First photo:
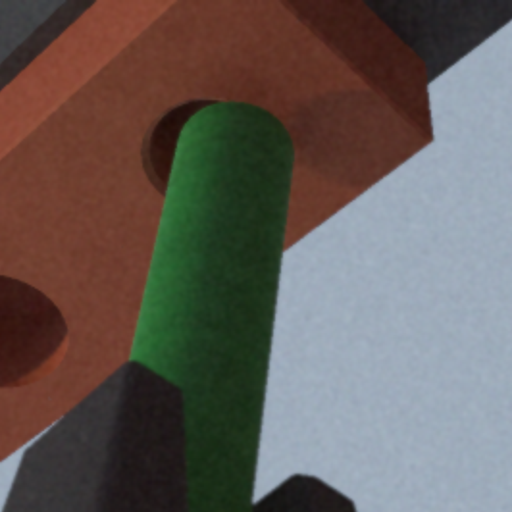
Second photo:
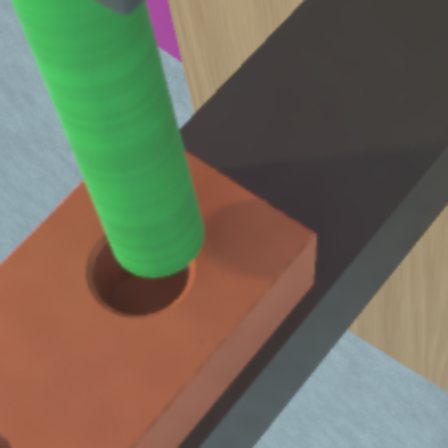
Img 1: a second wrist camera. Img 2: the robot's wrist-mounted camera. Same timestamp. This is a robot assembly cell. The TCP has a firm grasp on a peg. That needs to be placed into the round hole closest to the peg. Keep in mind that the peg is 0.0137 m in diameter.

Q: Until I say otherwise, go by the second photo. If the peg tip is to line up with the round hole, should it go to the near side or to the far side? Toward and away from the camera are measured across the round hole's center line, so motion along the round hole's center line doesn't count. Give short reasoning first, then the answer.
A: The second photo: leading end at (158, 236), round hole at (140, 268)
The first photo: leading end at (235, 153), round hole at (209, 156)
Let g be the gap along the axis, d the offset away from the second photo's camera, and s the offset to the right in the second photo
s ≈ 3.5 mm
In the second photo it looks 3.9 mm out along the axis: 0.47 g + 0.88 d - 0.02 s = 3.9
In the first photo it looks -0.4 mm out along the axis: 0.58 g - 0.81 d - 0.13 s = -0.4
Solving: g = 3.7 mm, d = 2.6 mm
So: Near side
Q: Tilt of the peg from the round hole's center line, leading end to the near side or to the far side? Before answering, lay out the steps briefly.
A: If it were straight, the peg would be seen about 30° from end-on
It's seen about 34° from end-on
Its rear end leans 34 - 30 = 4° to the far side, so its leading end points to the near side
So: Near side
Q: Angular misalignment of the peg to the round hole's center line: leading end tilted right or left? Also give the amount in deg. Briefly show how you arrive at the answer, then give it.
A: Leading end at (158, 236)
30 mm back along its center line: (115, 107)
If it were straight, that would be at (133, 116)
The difference has a component of 15.9 px left
At about 8.25 px/mm, that's 15.9 / 8.25 = 1.9 mm
Its rear end leans asin(1.9 / 30) = 4° that way, so its leading end points right
So: Right, 4 degrees
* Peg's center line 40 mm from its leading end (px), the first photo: (198, 371)
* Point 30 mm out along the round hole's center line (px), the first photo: (199, 321)
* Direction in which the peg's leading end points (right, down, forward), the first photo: [0.11, -0.68, 0.73]
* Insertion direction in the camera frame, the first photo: [0.04, -0.72, 0.69]
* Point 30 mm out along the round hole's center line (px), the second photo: (112, 156)
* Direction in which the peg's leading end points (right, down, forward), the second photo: [0.15, 0.54, 0.83]
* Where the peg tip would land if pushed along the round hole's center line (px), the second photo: (160, 248)
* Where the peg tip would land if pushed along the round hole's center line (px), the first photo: (236, 135)
